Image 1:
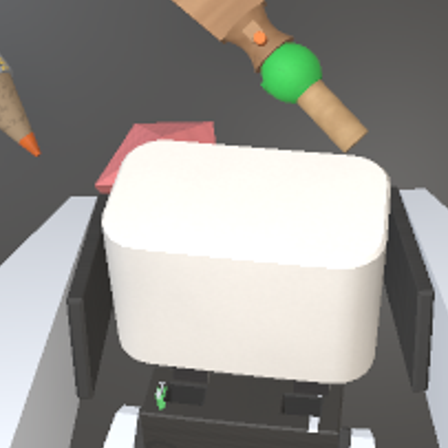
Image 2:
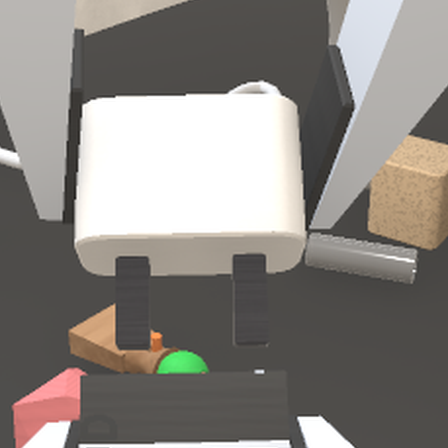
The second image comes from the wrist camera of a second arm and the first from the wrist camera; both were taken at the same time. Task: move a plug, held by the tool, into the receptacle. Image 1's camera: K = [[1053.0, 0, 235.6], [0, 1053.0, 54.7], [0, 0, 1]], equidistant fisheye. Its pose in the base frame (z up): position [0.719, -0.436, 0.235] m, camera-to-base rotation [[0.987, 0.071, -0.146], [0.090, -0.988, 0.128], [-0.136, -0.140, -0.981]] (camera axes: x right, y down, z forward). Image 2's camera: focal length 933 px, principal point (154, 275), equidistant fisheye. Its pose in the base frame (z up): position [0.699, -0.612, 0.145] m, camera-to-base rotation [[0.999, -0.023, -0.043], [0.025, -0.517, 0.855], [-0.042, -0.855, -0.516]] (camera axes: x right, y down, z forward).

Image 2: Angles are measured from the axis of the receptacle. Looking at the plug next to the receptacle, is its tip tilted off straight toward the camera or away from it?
Its tip is tilted off away from the camera.
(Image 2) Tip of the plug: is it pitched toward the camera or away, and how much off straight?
Away, 5°
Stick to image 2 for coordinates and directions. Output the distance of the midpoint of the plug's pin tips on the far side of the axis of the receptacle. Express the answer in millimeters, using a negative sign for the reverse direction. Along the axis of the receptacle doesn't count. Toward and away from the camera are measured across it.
-1
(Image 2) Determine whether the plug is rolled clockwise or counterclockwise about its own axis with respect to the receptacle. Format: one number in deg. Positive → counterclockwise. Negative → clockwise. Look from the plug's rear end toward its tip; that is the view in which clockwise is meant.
-1
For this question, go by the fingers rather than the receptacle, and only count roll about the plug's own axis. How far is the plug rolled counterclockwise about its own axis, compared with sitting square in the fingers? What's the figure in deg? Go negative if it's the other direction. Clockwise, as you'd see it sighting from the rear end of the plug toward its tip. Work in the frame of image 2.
-9
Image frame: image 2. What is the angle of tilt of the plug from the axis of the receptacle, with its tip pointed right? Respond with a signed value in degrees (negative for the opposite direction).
0
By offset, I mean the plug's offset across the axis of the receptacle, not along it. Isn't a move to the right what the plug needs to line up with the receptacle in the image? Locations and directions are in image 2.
No
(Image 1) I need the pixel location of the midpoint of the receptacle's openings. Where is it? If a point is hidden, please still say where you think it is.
(243, 399)
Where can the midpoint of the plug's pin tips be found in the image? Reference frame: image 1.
(252, 381)
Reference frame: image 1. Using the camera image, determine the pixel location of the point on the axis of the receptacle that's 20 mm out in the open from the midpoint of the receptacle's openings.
(242, 323)
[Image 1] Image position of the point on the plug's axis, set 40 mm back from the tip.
(249, 225)
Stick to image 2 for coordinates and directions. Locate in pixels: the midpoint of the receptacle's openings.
(183, 381)
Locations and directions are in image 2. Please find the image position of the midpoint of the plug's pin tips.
(192, 347)
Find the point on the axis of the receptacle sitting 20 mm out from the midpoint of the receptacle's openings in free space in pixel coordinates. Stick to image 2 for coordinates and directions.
(181, 280)
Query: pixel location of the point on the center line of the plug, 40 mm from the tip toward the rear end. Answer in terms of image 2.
(188, 149)
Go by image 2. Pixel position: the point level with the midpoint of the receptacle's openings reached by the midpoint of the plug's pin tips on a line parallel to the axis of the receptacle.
(193, 380)
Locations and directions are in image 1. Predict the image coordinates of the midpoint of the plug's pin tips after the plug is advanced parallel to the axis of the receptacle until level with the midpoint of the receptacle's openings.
(252, 403)
